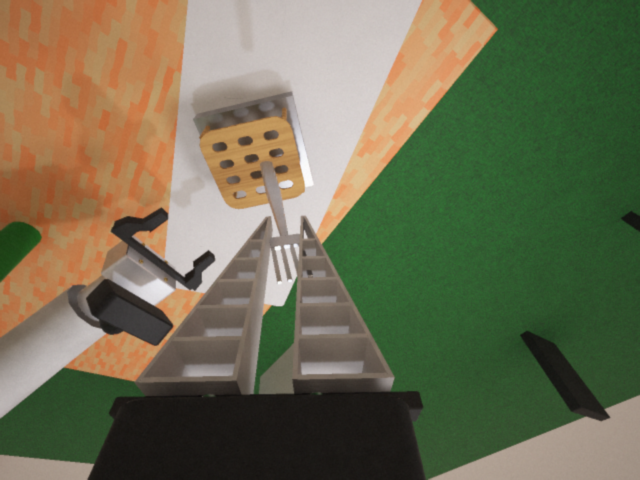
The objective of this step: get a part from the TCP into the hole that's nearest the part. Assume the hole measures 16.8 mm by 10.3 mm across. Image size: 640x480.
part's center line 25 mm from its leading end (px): (268, 173)

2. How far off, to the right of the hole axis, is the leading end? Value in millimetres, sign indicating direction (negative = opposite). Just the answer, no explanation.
-1

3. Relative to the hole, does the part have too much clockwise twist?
Yes.

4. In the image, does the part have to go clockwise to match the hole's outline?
No.
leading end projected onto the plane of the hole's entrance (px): (269, 137)
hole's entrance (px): (271, 135)

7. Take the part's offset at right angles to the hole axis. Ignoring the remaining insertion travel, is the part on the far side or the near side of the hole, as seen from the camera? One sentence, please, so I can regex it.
It is on the far side.

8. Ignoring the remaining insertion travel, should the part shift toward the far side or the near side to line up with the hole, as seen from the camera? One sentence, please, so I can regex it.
It should shift toward the near side.
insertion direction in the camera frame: [-0.06, -0.62, 0.79]

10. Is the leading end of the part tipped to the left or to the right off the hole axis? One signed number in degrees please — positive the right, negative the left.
-8

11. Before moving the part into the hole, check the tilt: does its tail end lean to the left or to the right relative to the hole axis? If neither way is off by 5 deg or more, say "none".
right
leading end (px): (265, 162)
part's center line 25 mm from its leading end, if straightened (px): (264, 175)

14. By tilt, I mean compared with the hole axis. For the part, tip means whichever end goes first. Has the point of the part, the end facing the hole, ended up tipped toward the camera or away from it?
Away from it
